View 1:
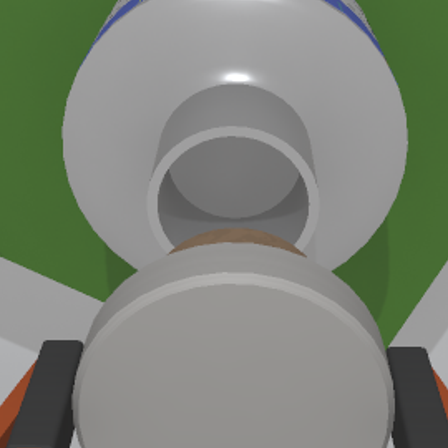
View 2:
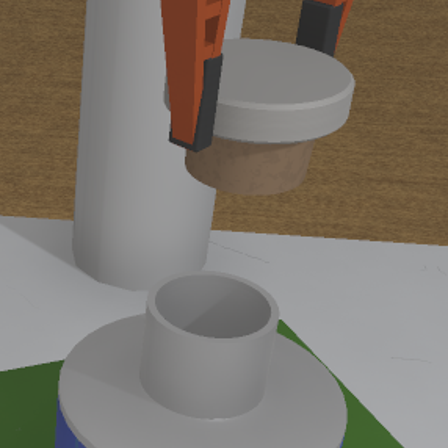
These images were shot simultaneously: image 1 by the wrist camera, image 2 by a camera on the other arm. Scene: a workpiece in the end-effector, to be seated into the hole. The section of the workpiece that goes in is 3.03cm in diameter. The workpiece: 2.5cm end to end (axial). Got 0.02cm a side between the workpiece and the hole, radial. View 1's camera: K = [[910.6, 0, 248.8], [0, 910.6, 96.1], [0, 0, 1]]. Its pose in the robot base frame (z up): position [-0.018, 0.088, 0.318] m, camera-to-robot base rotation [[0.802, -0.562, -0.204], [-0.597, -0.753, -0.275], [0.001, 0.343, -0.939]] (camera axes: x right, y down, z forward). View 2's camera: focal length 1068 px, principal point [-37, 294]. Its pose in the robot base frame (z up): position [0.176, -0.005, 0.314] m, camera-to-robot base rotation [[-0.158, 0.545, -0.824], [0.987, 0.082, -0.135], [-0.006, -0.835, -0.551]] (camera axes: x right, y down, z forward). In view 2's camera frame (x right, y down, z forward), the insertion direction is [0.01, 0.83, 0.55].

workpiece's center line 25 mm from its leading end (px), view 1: [233, 416]
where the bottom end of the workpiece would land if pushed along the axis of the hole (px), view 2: [222, 312]
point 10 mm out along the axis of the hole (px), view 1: [232, 230]
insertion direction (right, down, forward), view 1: [0.00, -0.34, 0.94]
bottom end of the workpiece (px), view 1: [235, 309]
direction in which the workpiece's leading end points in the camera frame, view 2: [0.01, 0.83, 0.55]
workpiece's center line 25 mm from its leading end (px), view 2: [259, 70]
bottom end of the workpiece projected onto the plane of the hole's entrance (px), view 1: [238, 189]
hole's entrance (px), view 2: [212, 305]
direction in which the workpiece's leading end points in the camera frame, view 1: [0.00, -0.34, 0.94]
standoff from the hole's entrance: 43 mm
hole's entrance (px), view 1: [233, 206]
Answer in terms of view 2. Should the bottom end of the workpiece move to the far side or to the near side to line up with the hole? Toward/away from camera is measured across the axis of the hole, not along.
far side
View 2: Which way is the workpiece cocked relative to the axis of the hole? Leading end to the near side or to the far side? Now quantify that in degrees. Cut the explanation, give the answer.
0°
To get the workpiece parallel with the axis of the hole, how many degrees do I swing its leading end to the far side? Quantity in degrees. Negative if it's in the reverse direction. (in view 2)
0
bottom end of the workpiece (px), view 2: [244, 167]
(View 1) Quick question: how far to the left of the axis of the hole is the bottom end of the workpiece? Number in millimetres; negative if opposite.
-1
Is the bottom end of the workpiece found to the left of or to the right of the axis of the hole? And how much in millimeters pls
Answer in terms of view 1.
right, 1 mm
